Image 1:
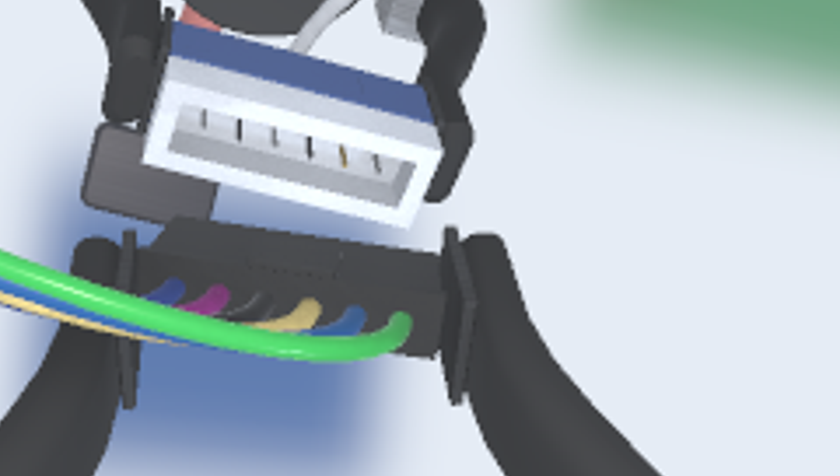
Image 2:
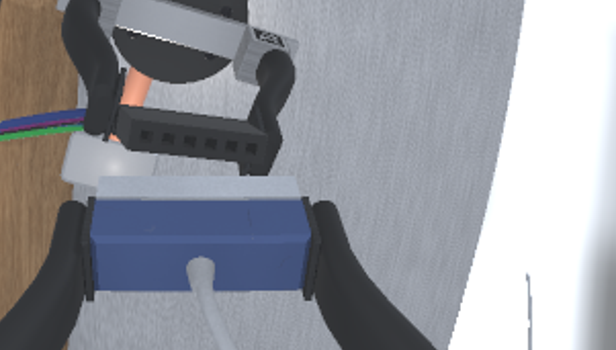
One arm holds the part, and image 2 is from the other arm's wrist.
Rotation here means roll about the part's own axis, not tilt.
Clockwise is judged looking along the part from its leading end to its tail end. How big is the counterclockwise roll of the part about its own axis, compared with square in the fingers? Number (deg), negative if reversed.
+6.5

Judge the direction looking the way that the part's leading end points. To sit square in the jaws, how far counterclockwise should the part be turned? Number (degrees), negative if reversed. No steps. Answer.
+6.5

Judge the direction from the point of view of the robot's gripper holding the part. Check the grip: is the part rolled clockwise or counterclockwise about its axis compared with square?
clockwise
